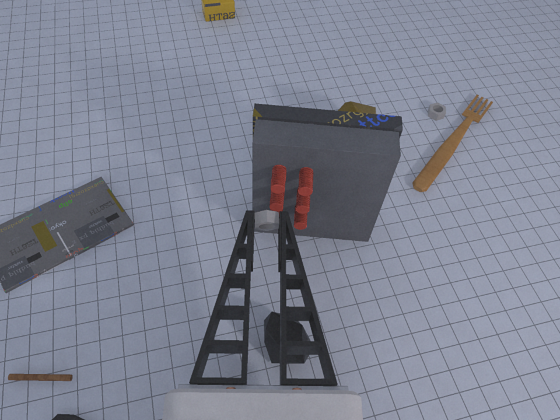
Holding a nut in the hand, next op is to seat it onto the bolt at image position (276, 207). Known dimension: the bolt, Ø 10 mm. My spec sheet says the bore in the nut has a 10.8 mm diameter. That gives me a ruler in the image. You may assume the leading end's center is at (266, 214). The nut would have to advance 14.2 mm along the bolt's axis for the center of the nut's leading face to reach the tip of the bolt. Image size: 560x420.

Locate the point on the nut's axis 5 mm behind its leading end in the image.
(266, 221)
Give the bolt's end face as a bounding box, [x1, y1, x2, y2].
[269, 203, 282, 211]
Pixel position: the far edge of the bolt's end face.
(275, 211)
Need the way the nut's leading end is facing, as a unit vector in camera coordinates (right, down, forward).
[-0.05, -0.93, 0.37]
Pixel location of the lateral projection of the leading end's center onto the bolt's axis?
(274, 224)
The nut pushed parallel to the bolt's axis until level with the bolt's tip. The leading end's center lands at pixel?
(268, 197)
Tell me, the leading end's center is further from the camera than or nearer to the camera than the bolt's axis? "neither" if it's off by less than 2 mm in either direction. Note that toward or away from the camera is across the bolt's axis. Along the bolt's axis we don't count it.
nearer
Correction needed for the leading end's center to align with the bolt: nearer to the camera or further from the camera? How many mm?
further, 10.8 mm
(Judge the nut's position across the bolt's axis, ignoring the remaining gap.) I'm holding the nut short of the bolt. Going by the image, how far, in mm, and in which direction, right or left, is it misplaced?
6.2 mm, left
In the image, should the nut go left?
No
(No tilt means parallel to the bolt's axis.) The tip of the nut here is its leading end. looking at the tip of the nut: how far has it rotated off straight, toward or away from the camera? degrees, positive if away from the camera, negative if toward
-13.0°
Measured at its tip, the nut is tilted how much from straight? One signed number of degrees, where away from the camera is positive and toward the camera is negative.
-13.0°
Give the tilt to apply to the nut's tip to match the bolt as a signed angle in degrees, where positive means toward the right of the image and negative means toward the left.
+8.1°
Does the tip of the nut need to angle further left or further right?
Further right
